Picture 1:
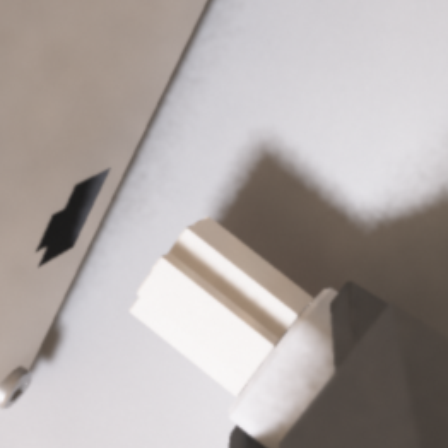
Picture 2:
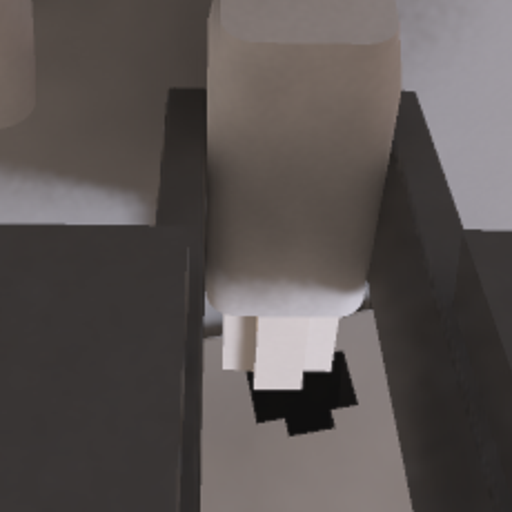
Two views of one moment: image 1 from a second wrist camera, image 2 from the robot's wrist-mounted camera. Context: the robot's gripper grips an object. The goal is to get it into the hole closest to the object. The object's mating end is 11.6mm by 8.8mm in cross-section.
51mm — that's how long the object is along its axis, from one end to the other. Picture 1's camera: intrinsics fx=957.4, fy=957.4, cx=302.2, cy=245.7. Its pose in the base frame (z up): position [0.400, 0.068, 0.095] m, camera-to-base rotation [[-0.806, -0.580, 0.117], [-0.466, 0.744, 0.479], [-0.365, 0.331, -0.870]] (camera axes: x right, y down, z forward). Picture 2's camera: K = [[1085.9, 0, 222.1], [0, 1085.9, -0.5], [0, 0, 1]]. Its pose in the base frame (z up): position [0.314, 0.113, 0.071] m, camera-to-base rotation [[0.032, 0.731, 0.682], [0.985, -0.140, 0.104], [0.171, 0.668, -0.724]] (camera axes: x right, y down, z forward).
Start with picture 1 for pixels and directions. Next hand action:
Tilt the object's rear end 3 degrees towards the camera, pivoting on its tip. Roll it 10 degrees counterclockwise, as seen from its rear end. Shift the object 2.2 mm down in the image and 2.6 mm away from the camera. Then guide it straight in.
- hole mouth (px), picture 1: [74, 217]
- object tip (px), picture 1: [168, 262]
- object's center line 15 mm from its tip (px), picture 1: [277, 348]
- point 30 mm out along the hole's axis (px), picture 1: [289, 377]
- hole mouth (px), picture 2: [301, 386]
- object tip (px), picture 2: [275, 344]
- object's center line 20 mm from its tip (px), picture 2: [285, 233]
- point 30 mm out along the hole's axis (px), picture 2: [306, 238]
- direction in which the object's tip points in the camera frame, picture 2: [-0.02, 0.75, 0.66]
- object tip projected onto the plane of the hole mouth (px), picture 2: [275, 397]
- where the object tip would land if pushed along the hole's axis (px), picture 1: [80, 197]
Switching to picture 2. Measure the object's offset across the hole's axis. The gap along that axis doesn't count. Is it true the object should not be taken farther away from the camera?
No
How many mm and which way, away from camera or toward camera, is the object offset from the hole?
1.6 mm toward the camera.
